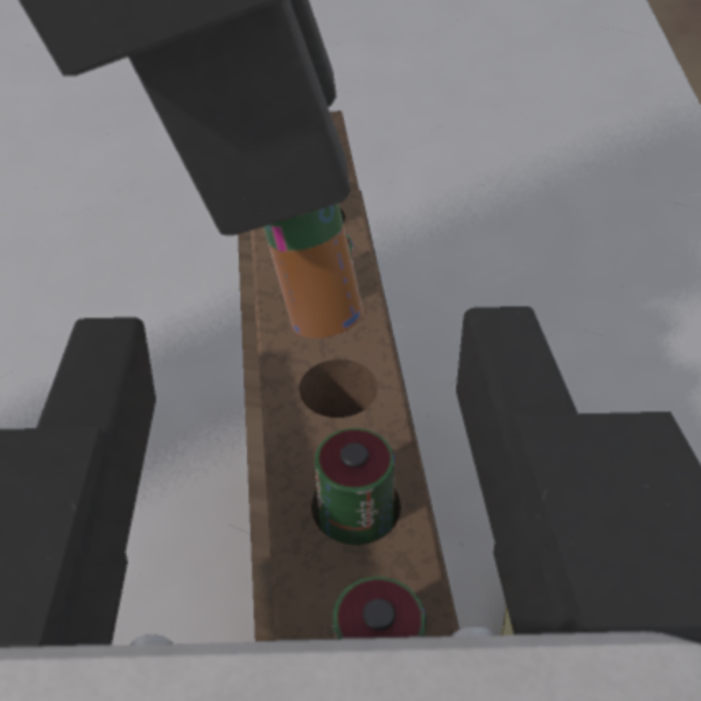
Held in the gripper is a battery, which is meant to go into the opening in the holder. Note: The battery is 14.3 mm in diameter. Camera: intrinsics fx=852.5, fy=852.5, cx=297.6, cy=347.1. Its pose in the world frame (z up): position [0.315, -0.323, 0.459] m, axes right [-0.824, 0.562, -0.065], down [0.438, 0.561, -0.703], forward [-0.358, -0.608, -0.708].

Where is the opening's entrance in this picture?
[338, 387]
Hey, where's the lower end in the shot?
[327, 319]
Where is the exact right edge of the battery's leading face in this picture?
[363, 311]
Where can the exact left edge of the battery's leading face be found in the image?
[292, 326]
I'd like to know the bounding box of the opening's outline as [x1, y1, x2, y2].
[298, 359, 378, 418]
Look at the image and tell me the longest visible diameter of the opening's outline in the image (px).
79
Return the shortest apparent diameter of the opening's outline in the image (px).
59
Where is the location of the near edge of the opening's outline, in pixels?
[340, 418]
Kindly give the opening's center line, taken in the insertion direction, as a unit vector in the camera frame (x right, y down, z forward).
[0.07, 0.70, 0.71]
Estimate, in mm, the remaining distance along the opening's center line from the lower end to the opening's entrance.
23 mm
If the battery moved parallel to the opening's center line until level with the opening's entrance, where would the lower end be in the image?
[332, 396]
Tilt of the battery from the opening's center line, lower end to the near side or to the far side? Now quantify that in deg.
13° to the near side
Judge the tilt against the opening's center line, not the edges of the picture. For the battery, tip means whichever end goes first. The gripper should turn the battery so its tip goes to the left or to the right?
So the tip goes to the left.
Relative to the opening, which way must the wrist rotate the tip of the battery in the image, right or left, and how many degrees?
Left, 10 degrees
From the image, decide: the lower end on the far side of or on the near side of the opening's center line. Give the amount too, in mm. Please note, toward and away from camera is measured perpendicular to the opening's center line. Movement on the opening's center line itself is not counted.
3 mm to the near side
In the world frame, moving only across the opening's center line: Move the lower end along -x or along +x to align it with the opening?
-x
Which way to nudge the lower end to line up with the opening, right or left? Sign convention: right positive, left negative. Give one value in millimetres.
+1
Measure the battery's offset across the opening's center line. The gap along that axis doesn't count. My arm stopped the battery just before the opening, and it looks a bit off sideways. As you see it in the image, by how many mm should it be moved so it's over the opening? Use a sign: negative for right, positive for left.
-1 mm
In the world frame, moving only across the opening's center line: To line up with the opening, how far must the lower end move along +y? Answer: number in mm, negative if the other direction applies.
-1
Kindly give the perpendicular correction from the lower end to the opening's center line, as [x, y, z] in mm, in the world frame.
[-2.6, -1.4, 0.0]
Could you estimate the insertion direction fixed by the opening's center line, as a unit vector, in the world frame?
[0.00, 0.00, -1.00]
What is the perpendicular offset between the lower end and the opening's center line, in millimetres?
3
